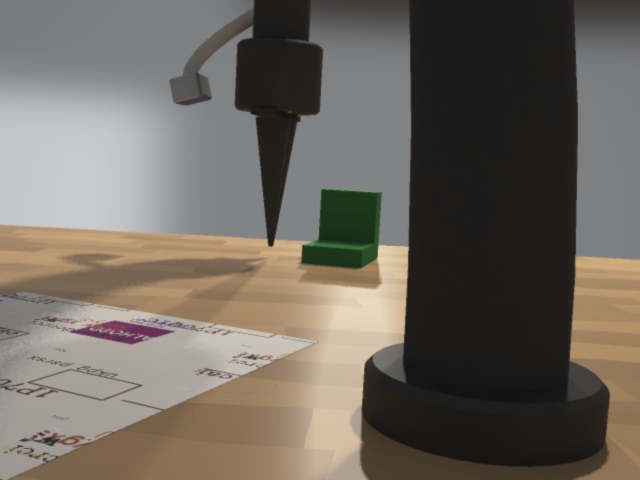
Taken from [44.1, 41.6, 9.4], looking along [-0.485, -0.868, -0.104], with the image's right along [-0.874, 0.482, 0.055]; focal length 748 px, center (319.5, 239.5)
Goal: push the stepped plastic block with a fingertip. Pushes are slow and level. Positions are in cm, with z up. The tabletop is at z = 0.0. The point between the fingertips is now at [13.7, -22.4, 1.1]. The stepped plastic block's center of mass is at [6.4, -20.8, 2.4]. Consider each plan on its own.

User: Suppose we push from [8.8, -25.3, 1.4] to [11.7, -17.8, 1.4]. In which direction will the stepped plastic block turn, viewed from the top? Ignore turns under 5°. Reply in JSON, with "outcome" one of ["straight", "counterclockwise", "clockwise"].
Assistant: {"outcome": "counterclockwise"}

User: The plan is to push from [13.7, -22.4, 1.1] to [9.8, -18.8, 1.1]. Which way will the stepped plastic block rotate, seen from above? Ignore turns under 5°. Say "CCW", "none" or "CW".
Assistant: CCW

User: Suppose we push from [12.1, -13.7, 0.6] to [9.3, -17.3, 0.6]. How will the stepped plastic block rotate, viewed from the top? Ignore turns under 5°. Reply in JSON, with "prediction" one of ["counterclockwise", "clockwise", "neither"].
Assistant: {"prediction": "neither"}

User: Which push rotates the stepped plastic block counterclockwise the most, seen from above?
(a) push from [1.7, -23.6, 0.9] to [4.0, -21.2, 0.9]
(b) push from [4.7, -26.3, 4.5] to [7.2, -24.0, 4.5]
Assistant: (b)

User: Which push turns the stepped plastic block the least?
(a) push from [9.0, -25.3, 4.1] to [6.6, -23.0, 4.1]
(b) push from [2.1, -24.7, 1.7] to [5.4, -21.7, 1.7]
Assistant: (b)

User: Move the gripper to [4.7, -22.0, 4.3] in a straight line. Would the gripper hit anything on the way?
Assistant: Yes.
